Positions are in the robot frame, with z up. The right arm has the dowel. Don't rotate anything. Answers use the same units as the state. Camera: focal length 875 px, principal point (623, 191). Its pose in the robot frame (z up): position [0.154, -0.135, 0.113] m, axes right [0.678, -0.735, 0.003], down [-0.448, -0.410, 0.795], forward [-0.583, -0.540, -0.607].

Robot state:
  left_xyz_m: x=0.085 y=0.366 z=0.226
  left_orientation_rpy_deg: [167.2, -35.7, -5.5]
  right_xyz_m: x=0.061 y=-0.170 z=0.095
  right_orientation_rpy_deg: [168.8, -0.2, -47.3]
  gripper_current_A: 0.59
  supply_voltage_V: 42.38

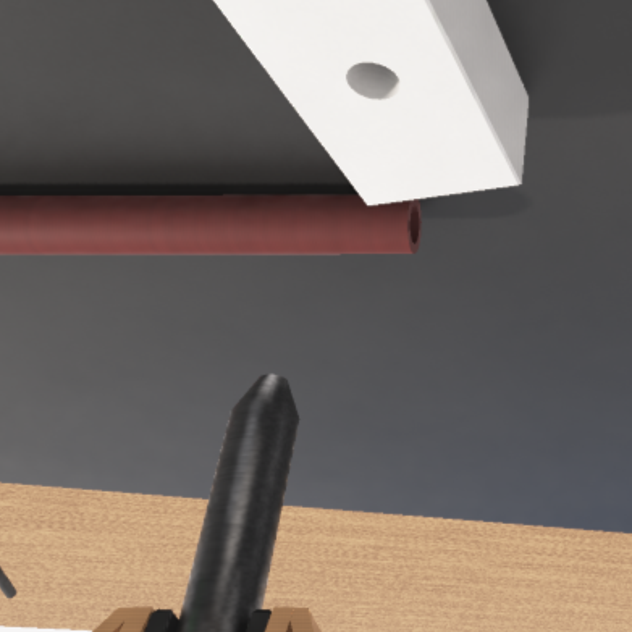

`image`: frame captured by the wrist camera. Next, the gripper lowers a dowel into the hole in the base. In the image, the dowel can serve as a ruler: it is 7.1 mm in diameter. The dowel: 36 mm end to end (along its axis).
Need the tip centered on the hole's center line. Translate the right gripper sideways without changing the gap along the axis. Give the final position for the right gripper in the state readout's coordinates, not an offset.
x=0.060 y=-0.174 z=0.095

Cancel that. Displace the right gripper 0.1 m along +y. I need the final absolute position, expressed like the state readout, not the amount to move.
x=0.061 y=-0.070 z=0.095
